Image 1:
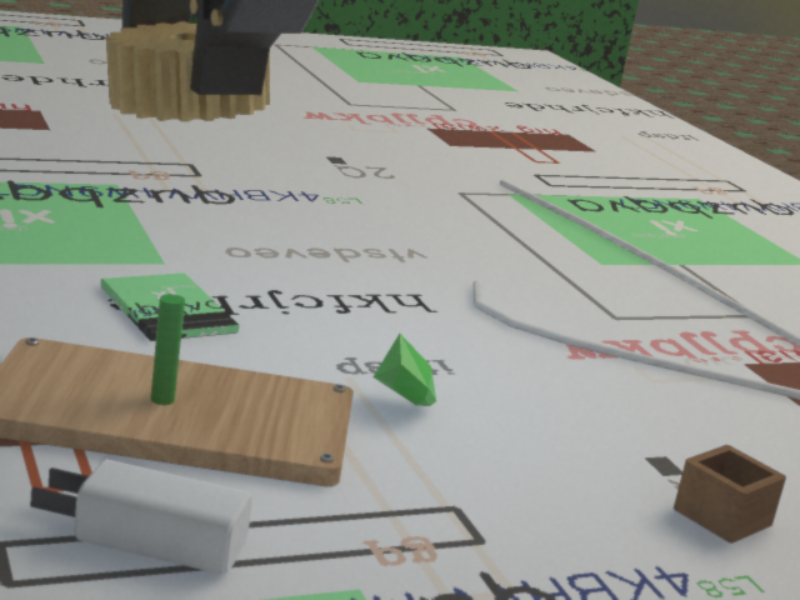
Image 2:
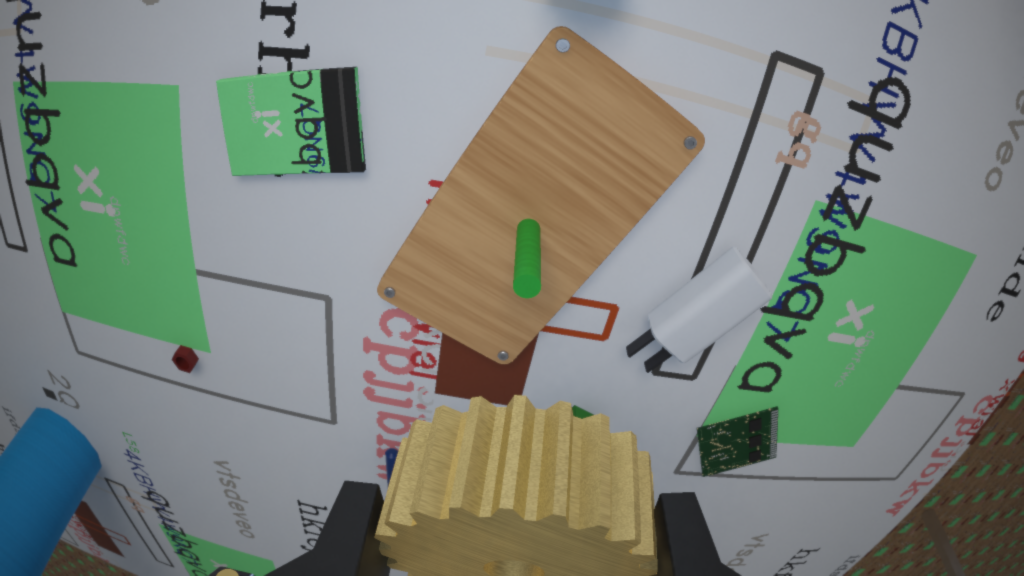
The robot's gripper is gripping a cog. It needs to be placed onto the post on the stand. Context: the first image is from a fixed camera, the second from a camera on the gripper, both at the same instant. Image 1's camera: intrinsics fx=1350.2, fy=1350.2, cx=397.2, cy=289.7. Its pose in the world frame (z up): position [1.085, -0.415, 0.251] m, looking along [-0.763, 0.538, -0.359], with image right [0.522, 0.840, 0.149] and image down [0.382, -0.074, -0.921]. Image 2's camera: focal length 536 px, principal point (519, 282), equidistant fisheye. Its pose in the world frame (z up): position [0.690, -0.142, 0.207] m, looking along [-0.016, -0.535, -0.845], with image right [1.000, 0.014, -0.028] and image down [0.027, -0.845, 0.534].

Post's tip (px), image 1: (172, 298)
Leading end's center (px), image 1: (190, 102)
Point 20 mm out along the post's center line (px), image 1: (177, 244)
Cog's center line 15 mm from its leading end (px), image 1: (189, 56)
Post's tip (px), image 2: (527, 286)
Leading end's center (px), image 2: (524, 475)
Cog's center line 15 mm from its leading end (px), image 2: (517, 540)
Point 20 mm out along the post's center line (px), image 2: (525, 326)
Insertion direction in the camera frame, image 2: [0.03, -0.53, 0.84]
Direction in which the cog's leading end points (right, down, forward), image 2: [0.10, -0.62, 0.78]
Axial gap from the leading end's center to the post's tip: 70 mm
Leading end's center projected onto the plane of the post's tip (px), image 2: (529, 288)
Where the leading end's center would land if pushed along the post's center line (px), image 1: (171, 299)

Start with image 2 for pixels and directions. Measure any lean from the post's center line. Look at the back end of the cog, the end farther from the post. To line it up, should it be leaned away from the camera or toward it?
Toward it

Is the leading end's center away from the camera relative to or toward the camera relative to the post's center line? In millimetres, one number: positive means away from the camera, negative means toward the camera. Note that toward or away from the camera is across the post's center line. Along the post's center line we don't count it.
1

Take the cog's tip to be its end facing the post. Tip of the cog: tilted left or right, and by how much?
Right by 3.9°

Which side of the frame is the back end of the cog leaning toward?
Left

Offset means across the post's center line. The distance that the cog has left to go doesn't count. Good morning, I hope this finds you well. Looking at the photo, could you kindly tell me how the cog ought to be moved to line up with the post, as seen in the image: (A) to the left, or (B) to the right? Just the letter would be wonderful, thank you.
A

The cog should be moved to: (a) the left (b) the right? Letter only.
a
